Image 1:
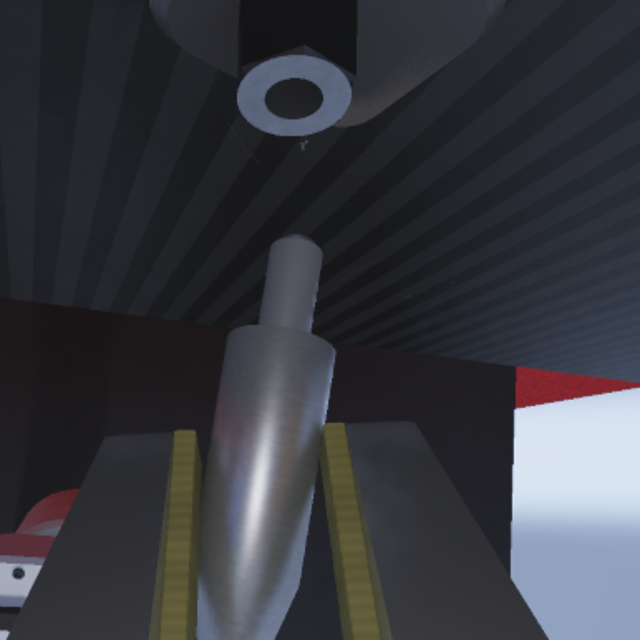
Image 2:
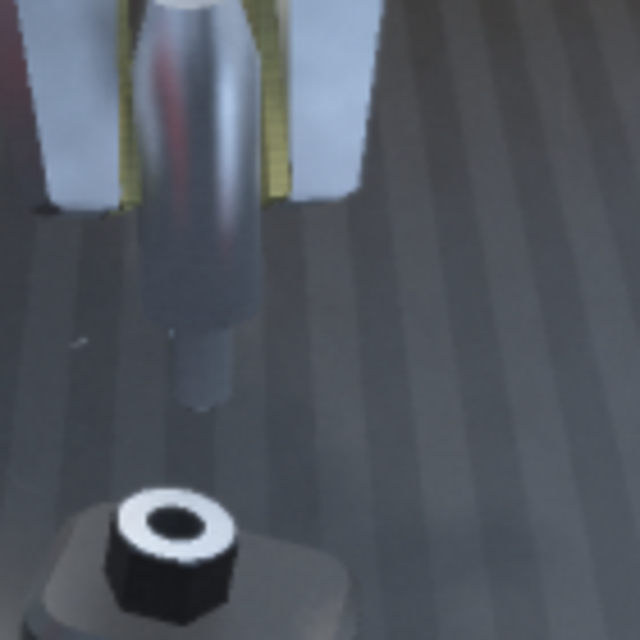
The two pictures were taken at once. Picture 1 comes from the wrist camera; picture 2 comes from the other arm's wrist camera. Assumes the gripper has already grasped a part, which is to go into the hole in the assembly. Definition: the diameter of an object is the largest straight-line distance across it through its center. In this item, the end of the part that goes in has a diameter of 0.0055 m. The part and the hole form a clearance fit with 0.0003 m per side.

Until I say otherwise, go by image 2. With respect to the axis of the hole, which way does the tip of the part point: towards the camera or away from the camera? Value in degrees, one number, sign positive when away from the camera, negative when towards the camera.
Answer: 0

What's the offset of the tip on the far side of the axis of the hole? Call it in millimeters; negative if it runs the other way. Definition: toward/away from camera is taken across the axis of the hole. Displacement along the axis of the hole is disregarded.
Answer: 0.4

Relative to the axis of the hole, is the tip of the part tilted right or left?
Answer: Right

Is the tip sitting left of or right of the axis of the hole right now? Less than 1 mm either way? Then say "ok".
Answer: ok
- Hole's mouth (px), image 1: [293, 99]
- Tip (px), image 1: [297, 244]
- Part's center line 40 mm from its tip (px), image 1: [236, 625]
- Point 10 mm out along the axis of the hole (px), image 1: [292, 198]
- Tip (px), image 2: [203, 400]
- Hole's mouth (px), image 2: [176, 524]
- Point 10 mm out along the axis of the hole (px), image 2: [190, 442]
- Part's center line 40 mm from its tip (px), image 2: [194, 12]
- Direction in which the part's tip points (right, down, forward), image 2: [0.13, 0.80, 0.59]
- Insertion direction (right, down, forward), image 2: [-0.04, 0.78, 0.62]
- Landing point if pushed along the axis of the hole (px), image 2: [181, 522]
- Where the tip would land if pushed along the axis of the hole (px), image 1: [299, 98]

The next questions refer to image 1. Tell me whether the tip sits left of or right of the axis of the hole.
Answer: Right

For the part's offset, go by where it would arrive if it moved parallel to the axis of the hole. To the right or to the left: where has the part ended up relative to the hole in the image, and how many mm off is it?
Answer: To the right, 0.6 mm
